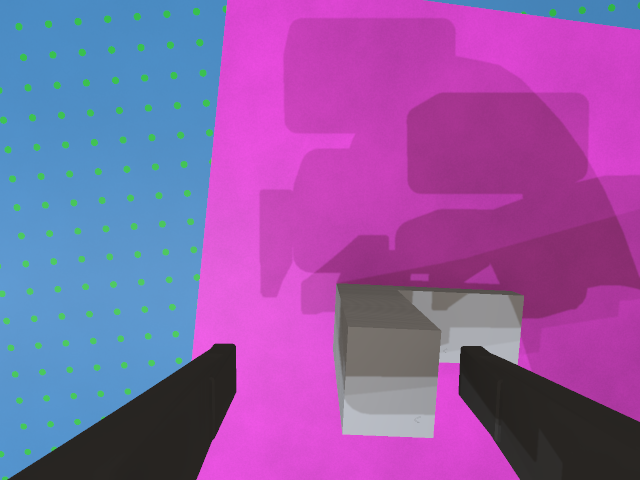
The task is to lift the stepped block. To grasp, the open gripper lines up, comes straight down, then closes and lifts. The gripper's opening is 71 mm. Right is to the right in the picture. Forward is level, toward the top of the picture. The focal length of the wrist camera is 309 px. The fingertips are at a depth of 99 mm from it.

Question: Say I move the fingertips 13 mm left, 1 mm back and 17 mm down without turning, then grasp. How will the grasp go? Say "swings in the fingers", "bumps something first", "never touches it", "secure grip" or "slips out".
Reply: bumps something first

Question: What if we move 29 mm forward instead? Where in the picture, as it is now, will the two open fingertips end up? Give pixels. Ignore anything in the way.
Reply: [234, 278] and [461, 280]

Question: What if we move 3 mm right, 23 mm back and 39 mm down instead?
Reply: [267, 375] and [423, 377]

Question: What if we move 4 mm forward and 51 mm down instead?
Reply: [264, 308] and [411, 310]

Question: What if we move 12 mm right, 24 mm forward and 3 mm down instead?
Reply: [276, 292] and [495, 294]
